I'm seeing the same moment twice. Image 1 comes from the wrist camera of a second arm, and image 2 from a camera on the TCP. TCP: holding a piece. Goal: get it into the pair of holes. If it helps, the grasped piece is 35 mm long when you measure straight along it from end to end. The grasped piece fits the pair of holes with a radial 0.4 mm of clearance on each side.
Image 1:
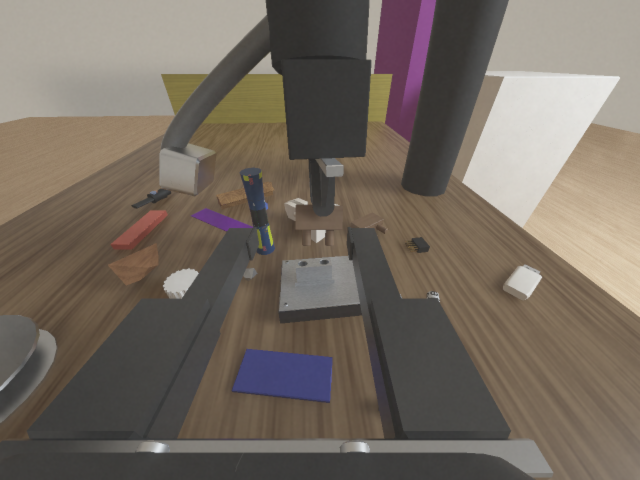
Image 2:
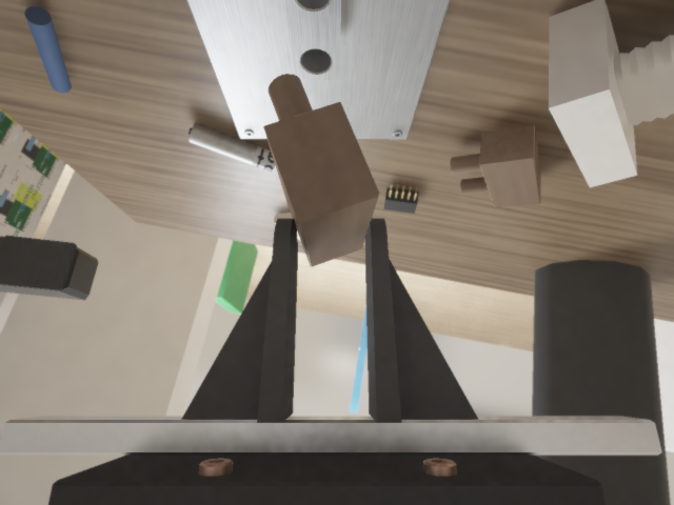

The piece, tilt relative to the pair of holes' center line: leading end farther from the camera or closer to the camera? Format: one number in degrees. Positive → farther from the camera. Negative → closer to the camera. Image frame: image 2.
-2
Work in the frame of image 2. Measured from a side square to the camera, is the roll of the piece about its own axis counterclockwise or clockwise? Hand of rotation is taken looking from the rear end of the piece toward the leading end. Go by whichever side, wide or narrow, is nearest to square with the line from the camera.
clockwise
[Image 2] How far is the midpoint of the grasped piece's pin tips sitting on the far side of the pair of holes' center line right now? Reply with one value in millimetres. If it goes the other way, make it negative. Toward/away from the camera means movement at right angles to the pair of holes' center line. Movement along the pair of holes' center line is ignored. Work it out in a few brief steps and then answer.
Image 2: leading end at [288, 111], pair of holes at [314, 31]
Image 1: leading end at [318, 245], pair of holes at [313, 262]
Let g be the gap along the axis, d the offset away from image 2's camera, and s the offset to the right in image 2
s ≈ -5.7 mm
In image 2 it looks 17.5 mm out along the axis: 0.66 g + 0.75 d + 0.03 s = 17.5
In image 1 it looks 4.5 mm across the axis (right is positive): 1.0 d + 0.05 s = 4.5
Solving: g = 21.3 mm, d = 4.8 mm
So: +4.8
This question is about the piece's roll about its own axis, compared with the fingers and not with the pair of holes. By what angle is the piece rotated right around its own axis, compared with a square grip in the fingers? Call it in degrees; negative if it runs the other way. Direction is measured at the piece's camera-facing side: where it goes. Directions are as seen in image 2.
+1
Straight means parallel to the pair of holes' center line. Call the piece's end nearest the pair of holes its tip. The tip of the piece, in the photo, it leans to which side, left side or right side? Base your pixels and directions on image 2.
left
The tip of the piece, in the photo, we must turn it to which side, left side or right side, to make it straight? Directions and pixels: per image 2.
right
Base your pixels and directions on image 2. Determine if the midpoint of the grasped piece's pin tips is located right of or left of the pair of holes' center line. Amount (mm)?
5.7 mm left
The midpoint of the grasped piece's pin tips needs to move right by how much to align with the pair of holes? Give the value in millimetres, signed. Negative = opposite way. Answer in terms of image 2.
+5.7
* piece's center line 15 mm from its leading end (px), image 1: [318, 228]
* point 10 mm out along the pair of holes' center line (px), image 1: [313, 253]
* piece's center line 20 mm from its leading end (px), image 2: [316, 182]
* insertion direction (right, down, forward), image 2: [0.00, -0.95, 0.31]
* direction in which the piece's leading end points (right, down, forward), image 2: [-0.35, -0.91, 0.22]
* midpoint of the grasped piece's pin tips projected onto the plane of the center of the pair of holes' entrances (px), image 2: [292, 44]
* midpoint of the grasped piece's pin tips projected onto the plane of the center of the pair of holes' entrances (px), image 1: [318, 266]
